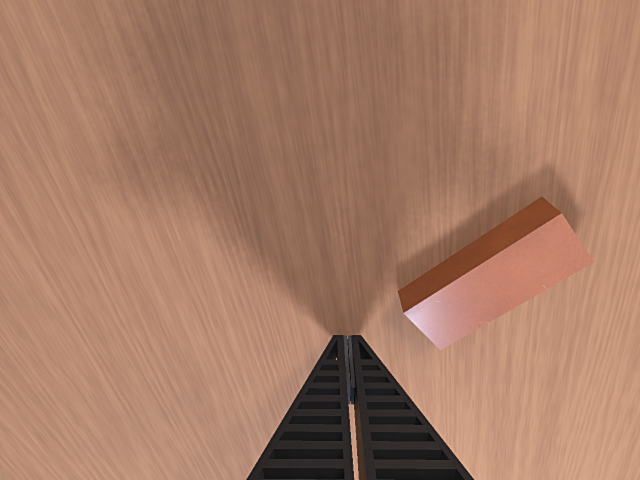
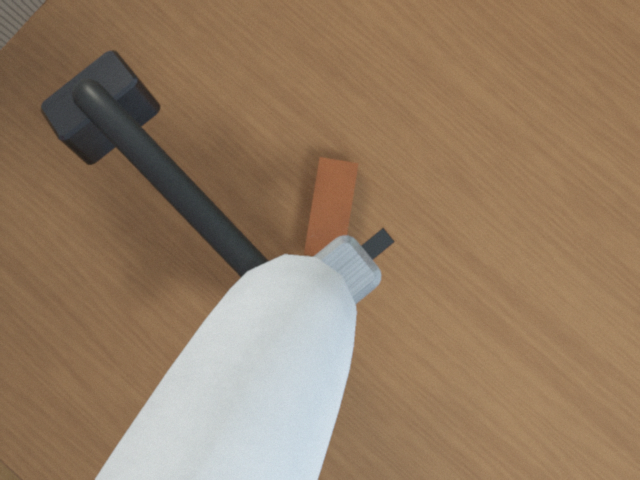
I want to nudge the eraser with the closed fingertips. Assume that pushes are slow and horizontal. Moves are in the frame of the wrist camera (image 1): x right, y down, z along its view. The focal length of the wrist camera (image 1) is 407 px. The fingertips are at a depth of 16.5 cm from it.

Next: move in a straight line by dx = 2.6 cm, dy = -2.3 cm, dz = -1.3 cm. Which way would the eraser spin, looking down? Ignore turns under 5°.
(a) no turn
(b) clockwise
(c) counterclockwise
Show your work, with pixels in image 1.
The push goes from (346, 343) to (418, 290).
In image 1, it goes mostly right.
The center of mass is at (488, 277).
The push's line passes above the center of mass.
Pushing right, above the center of mass, turns it clockwise.
Answer: b

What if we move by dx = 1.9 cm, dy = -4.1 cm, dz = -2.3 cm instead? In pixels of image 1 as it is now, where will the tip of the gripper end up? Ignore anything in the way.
(405, 242)
